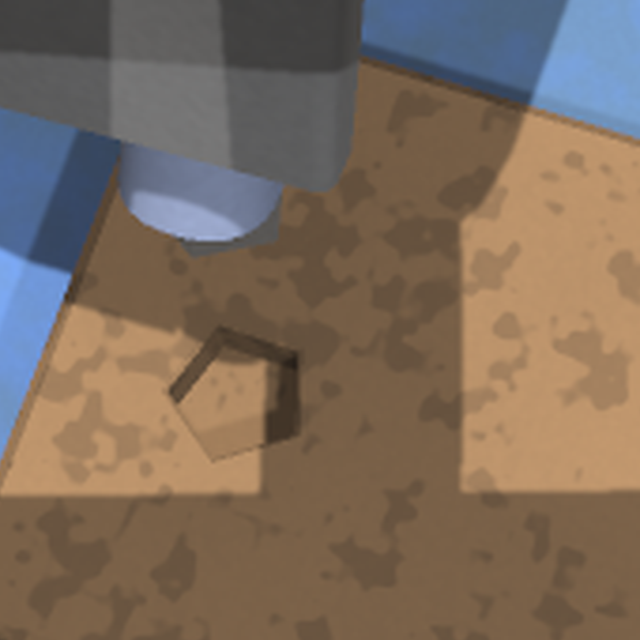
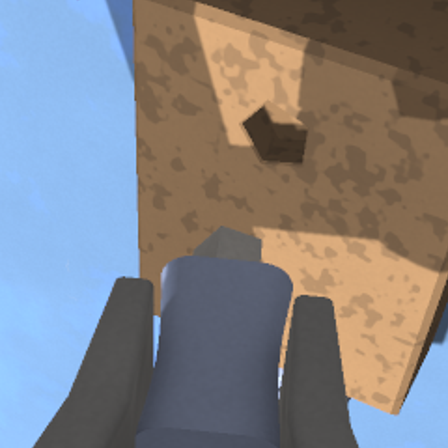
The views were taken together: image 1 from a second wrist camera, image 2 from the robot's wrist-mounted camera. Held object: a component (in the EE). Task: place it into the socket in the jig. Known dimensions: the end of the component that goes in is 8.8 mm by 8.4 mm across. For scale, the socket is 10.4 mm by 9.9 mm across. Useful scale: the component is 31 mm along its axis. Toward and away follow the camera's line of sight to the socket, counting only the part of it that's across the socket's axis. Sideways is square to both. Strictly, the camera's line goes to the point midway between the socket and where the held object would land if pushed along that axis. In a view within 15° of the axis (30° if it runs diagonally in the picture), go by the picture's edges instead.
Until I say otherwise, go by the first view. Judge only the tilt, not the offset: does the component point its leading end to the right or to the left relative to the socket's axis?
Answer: left
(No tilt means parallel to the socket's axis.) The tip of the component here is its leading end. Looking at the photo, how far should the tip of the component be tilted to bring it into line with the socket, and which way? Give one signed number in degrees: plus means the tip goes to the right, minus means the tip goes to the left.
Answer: 10.8°
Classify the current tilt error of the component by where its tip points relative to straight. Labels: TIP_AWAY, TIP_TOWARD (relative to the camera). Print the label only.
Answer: TIP_TOWARD
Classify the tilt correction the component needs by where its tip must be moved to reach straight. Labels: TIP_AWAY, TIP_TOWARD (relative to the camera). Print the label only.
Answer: TIP_AWAY
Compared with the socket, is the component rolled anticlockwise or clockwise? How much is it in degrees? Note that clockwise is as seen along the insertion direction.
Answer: anticlockwise, 0.5 degrees
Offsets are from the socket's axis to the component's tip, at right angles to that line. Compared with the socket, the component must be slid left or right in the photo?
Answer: Left
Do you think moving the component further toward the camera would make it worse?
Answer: No
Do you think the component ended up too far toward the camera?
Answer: No
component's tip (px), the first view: (217, 206)
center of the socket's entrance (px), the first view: (238, 390)
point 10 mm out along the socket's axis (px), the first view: (228, 353)
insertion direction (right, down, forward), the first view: [0.08, 0.18, 0.98]
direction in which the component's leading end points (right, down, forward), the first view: [-0.04, 0.51, 0.86]
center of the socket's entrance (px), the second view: (275, 136)
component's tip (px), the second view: (230, 251)
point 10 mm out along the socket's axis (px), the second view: (245, 178)
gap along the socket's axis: 25 mm
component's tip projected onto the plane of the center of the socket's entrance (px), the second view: (309, 140)
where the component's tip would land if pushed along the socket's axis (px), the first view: (243, 325)
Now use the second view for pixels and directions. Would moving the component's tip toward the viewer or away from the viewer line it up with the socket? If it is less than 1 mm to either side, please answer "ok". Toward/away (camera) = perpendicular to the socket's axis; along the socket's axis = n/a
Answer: away
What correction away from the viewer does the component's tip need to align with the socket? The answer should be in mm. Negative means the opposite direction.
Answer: 3
